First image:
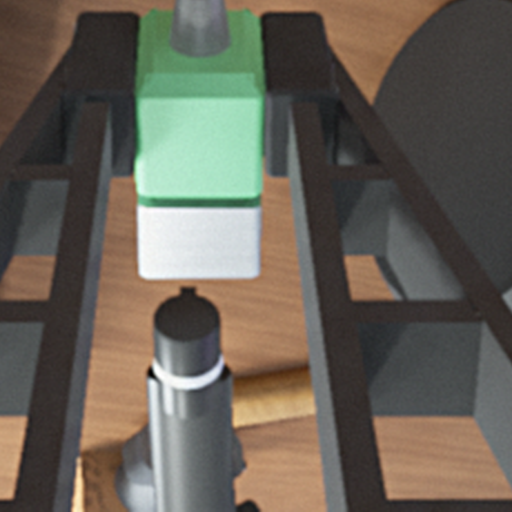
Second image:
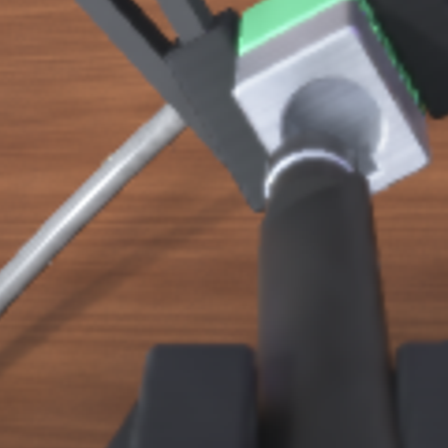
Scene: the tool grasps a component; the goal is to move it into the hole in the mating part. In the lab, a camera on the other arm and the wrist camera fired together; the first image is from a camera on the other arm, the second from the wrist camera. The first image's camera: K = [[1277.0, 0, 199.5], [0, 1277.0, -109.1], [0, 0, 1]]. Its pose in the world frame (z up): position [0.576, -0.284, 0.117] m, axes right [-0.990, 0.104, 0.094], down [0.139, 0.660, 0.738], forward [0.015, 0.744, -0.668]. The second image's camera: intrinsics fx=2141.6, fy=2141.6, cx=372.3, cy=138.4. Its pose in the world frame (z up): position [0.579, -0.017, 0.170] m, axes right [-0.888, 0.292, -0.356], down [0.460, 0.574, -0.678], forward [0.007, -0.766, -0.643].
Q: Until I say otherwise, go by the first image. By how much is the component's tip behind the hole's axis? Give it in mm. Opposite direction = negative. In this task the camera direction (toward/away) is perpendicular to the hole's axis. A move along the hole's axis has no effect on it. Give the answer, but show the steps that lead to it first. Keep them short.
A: The first image: tip at (186, 316), hole at (200, 230)
The second image: tip at (312, 173), hole at (333, 127)
Let g be the gap along the axis, d the offset away from the first image's camera, and s the offset to the right in the first image
s ≈ -1.5 mm
In the first image it looks 9.2 mm out along the axis: 0.75 g - 0.66 d = 9.2
In the second image it looks 3.7 mm out along the axis: 0.34 g + 0.83 d - 0.43 s = 3.7
Solving: g = 11.4 mm, d = -1.0 mm
Answer: -1.0

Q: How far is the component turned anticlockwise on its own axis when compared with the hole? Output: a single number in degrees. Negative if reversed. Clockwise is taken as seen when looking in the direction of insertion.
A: 1

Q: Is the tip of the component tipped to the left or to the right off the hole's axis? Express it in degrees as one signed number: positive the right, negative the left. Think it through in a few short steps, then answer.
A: Tip at (186, 316)
20 mm back along its center line: (192, 446)
If it were straight, that would be at (187, 444)
The difference has a component of 5.3 px to the right
At about 8.6 px/mm, that's 5.3 / 8.6 = 0.6 mm
Its tail end leans asin(0.6 / 20) = 2° that way, so its tip points to the left
Answer: -2
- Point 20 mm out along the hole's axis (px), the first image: (200, 366)
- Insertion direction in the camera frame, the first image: [0.00, -0.89, -0.45]
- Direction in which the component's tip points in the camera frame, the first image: [-0.03, -0.90, -0.43]
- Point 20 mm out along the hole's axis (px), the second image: (335, 216)
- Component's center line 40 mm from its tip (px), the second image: (323, 383)
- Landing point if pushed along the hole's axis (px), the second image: (312, 126)
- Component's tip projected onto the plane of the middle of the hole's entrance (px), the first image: (185, 236)

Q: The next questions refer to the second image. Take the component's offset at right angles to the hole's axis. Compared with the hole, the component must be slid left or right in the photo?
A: Right

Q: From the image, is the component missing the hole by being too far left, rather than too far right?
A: Yes

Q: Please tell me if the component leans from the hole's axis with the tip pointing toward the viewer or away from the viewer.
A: Away

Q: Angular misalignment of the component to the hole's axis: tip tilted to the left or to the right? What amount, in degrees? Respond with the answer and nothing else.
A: Left, 1°
